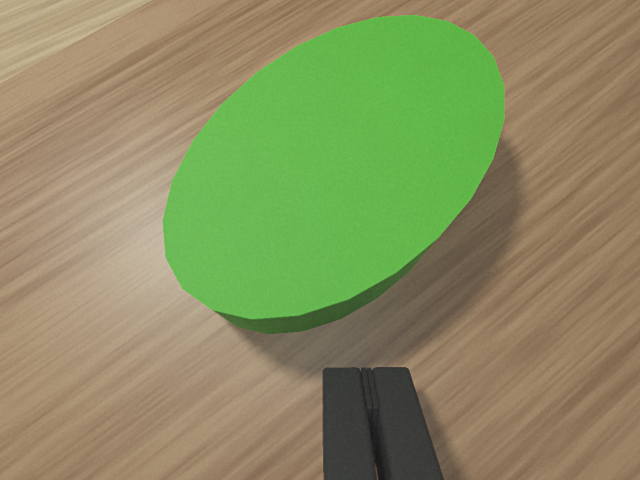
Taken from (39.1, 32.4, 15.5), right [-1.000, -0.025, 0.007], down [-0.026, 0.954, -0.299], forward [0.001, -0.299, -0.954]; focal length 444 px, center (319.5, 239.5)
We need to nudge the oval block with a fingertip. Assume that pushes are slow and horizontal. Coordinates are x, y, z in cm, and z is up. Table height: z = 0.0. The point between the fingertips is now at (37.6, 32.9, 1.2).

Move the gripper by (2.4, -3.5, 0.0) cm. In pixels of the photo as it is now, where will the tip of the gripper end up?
(290, 280)

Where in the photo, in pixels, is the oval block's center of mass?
(339, 179)

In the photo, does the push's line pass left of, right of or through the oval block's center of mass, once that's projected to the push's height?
Left of it

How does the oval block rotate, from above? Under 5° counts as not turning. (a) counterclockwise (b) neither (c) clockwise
c

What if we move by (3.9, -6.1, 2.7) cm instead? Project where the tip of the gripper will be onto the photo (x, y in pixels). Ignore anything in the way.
(238, 171)

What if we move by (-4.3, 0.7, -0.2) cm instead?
(506, 424)
